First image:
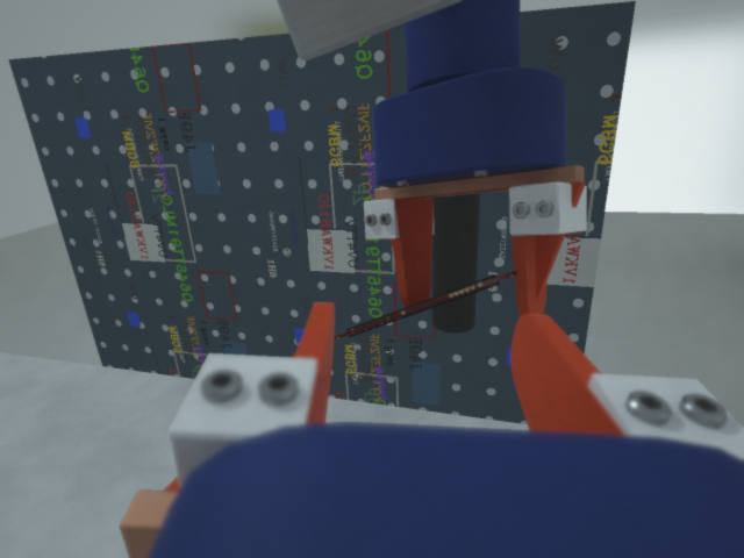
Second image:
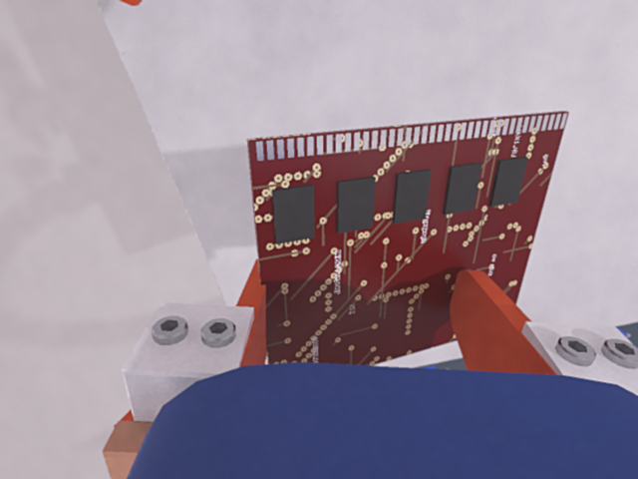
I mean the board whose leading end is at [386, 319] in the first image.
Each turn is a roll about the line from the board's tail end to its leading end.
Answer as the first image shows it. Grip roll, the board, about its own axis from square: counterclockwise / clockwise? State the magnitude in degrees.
21 deg counterclockwise
